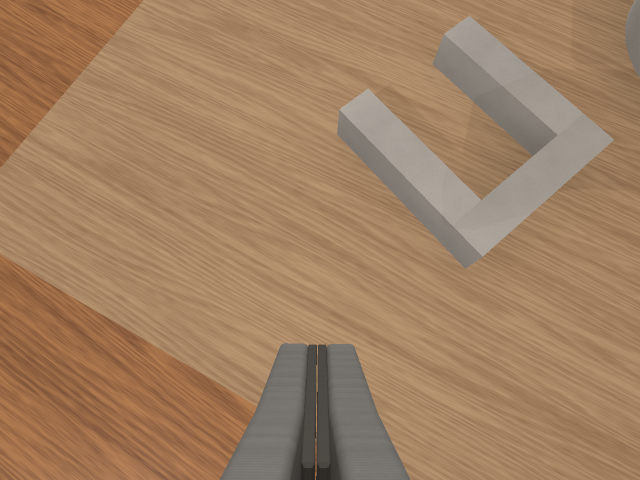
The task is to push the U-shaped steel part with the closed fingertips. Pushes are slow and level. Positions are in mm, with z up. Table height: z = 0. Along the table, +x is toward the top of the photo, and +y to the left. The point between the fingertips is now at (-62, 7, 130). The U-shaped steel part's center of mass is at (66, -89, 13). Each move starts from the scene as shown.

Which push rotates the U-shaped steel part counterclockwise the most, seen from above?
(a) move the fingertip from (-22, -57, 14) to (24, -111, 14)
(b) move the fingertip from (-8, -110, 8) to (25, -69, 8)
(a)

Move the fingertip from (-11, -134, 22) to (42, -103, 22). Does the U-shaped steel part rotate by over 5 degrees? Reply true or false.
false

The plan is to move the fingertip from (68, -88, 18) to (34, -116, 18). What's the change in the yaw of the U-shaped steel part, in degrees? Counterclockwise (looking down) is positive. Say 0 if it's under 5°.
0

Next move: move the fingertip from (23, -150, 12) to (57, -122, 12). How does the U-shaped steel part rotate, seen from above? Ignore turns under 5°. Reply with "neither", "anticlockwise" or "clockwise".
anticlockwise

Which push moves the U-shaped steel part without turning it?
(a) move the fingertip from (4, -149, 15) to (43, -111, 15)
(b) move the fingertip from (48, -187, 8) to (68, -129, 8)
(a)
